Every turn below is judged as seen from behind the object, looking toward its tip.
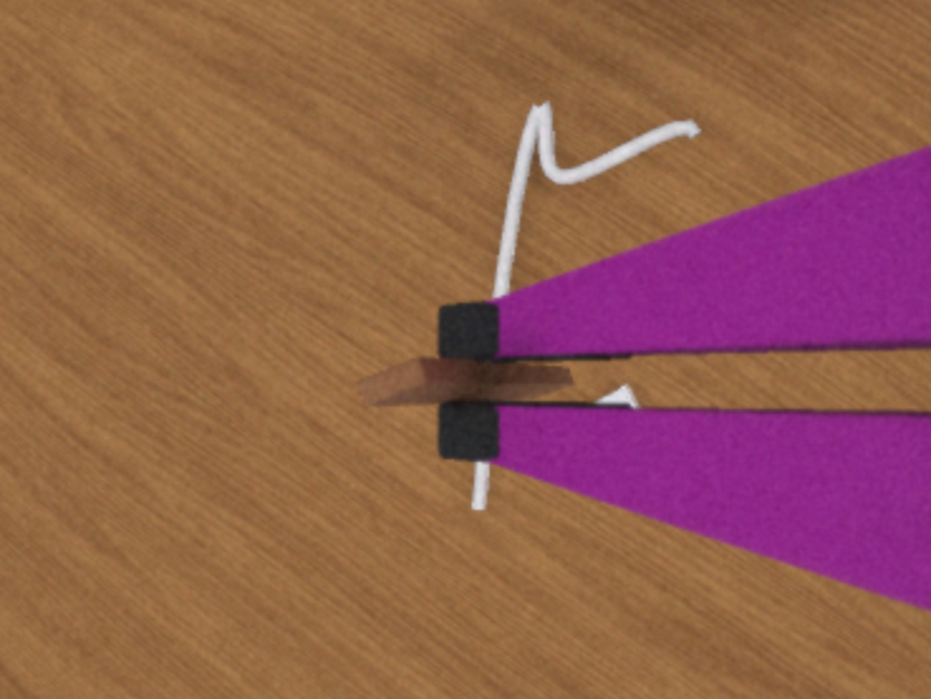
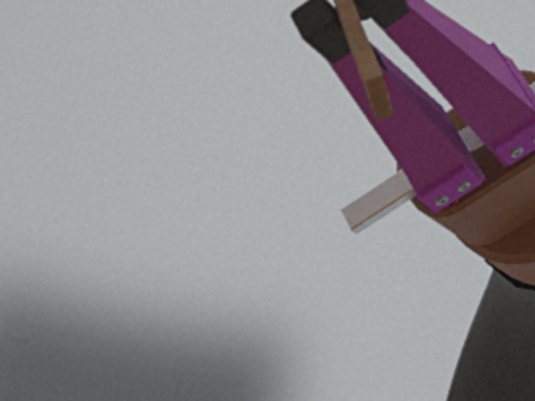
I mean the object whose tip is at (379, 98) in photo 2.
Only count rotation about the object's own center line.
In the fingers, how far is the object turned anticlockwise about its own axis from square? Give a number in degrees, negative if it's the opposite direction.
19
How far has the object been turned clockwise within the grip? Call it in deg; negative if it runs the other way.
-19
